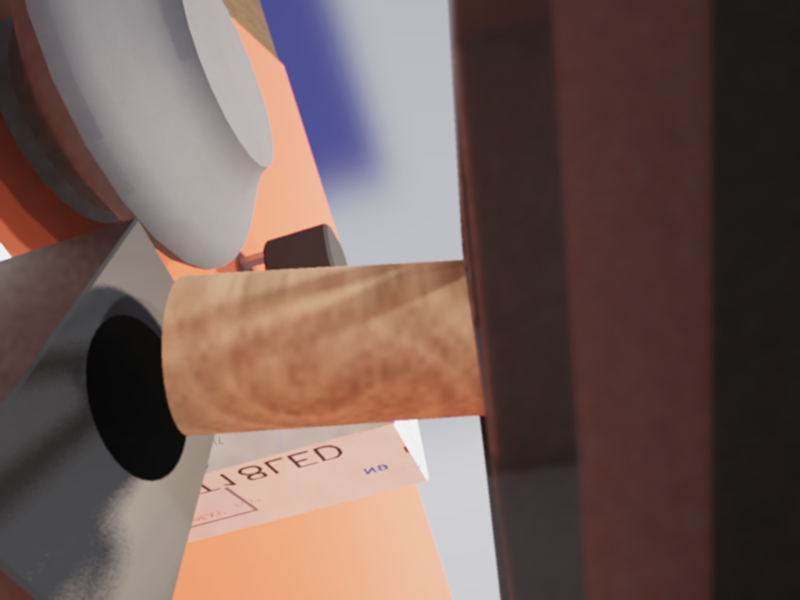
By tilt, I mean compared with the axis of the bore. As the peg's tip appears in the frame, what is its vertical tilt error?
Tip tilted up

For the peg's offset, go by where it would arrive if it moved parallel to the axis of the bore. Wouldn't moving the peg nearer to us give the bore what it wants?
Yes

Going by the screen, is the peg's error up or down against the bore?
The error is up on the screen.

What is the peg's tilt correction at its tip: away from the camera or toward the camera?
The tip needs 9° away from the camera.

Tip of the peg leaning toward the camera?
Yes

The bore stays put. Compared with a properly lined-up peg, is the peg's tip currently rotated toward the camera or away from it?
The tip is rotated 9° toward the camera.
